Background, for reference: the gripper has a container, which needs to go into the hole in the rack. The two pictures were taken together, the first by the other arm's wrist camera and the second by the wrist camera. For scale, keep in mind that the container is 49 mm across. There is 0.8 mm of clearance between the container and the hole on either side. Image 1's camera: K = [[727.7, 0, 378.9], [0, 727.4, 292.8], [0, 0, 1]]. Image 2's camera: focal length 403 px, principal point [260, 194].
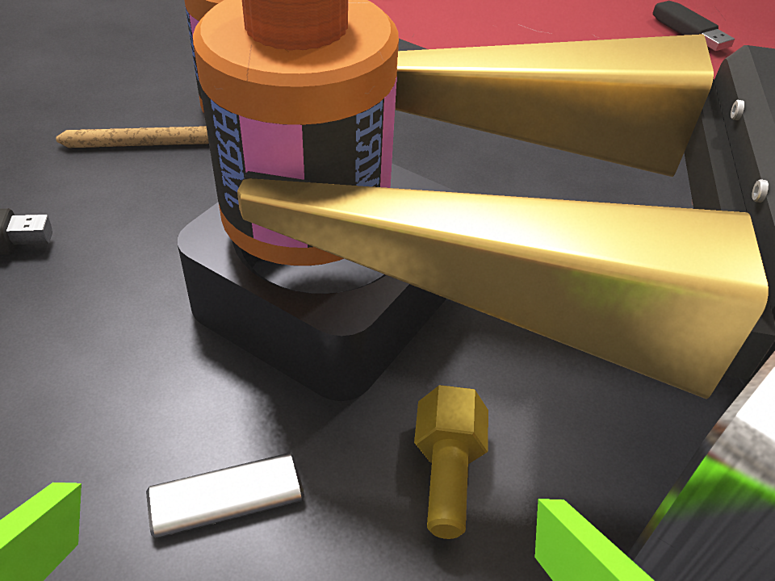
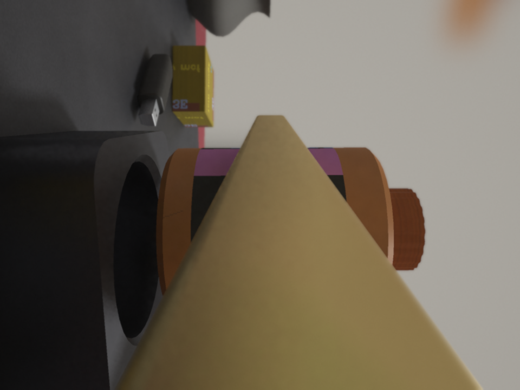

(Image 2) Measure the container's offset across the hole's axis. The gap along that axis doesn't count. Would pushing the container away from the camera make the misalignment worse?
Yes
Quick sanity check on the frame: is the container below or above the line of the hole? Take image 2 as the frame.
Above
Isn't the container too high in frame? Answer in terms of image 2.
Yes
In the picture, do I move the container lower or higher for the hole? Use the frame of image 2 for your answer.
Move it lower in the picture.
